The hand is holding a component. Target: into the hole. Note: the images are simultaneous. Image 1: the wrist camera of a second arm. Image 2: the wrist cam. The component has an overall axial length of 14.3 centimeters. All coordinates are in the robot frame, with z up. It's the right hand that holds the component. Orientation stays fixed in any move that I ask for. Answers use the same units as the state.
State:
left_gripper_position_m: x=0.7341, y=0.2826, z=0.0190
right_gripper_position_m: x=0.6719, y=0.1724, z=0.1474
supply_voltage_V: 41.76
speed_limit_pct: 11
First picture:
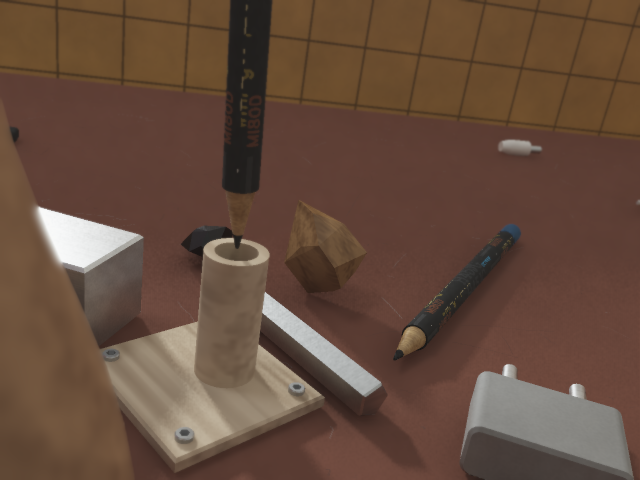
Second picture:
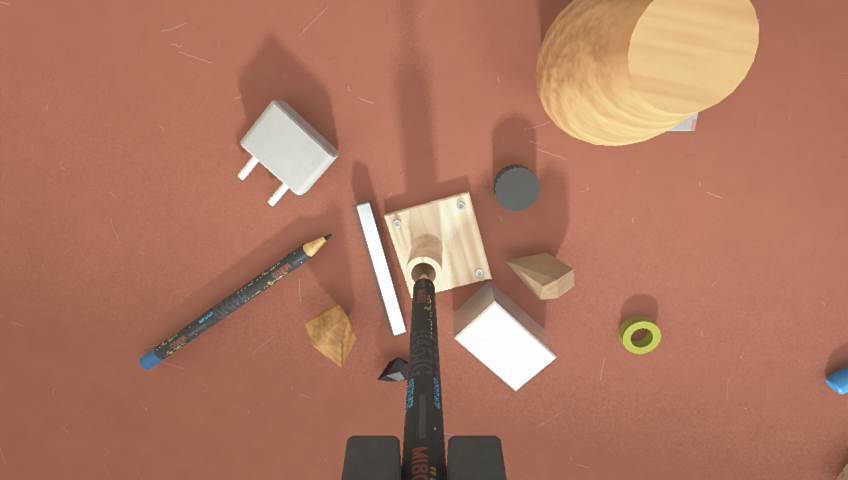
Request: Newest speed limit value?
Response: 11%
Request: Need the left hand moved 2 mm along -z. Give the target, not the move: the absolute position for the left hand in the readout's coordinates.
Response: x=0.7341, y=0.2826, z=0.0170
